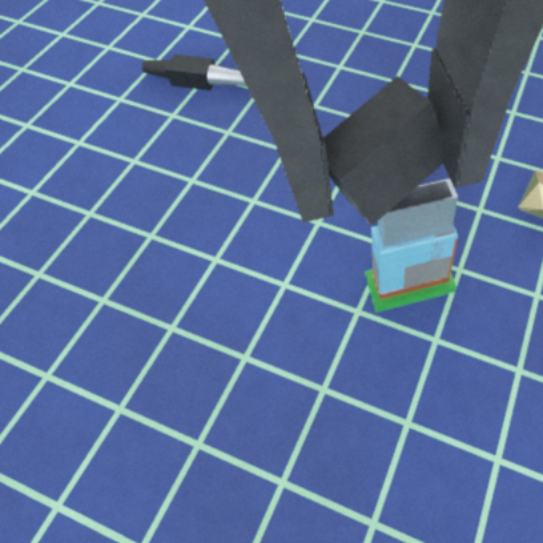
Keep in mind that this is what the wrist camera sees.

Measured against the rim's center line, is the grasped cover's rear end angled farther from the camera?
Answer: no

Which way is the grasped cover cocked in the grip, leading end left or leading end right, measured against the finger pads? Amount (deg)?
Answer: right, 17 degrees

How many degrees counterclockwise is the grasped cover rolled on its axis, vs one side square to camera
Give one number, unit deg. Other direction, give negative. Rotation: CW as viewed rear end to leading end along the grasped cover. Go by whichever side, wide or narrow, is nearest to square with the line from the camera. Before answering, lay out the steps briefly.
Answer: Across its leading end, its midline runs from [358, 211] to [435, 145]
Square to the camera, that would run from [351, 201] to [442, 154]
So it's rolled about 16° counterclockwise
Answer: 16

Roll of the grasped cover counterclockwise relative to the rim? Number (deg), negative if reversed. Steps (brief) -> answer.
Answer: Across its leading end, its midline runs from [358, 211] to [435, 145]
Matched to the rim, that would run from [349, 197] to [444, 158]
So it's rolled about 22° counterclockwise
Answer: 22

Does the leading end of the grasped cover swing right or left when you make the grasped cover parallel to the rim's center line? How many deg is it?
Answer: left, 16 degrees

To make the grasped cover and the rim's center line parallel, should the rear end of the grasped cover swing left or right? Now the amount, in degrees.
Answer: right, 16 degrees

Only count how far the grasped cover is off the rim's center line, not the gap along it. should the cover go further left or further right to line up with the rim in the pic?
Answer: further right

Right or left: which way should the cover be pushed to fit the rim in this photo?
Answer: It should be pushed to the right.

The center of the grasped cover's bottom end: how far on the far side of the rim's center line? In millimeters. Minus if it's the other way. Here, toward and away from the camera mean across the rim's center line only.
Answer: -1.5

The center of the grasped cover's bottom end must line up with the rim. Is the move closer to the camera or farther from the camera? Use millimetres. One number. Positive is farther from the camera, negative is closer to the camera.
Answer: 1.5

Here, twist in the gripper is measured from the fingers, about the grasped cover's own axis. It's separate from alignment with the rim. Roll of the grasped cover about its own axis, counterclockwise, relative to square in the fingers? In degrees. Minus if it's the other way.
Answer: 22

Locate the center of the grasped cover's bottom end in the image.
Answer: [397, 178]

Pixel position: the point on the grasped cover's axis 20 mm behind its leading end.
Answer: [373, 132]

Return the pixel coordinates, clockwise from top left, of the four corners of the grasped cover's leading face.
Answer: [344, 197], [420, 132], [450, 158], [372, 226]

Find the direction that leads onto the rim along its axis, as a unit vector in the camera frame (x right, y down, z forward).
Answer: [0.00, 0.60, 0.80]

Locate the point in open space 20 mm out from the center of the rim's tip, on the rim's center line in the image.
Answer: [422, 145]

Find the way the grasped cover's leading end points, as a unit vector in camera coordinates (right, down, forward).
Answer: [0.28, 0.49, 0.83]

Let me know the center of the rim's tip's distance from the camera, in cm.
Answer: 14.6 cm

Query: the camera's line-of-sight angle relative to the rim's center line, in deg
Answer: 36 degrees

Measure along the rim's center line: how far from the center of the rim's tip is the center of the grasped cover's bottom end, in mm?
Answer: 9.0 mm

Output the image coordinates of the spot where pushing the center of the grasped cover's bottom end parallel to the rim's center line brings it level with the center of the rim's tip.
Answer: [396, 199]
